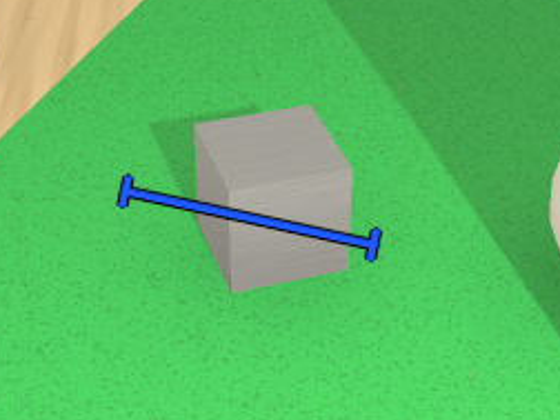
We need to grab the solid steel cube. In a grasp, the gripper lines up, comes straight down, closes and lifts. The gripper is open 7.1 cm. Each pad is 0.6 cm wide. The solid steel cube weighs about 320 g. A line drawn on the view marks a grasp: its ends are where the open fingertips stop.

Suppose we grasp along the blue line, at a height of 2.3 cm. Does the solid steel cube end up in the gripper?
No.
